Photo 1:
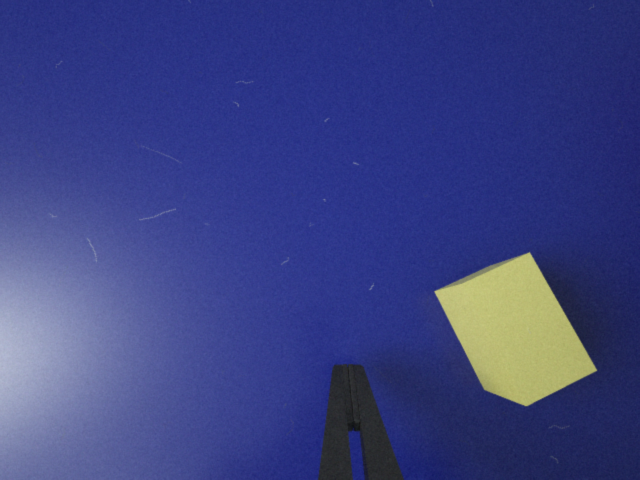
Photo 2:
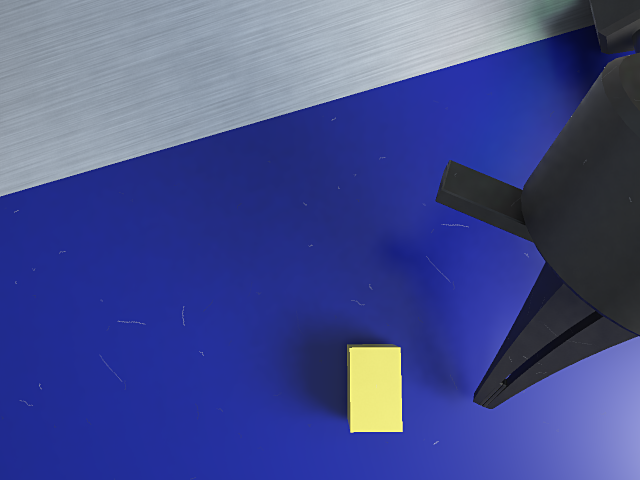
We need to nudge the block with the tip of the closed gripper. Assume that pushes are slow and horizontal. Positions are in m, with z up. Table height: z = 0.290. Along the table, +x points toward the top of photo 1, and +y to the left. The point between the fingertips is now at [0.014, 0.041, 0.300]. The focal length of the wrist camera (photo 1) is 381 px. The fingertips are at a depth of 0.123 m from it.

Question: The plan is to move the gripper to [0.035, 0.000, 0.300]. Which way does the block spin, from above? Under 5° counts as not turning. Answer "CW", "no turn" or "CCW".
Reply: CW
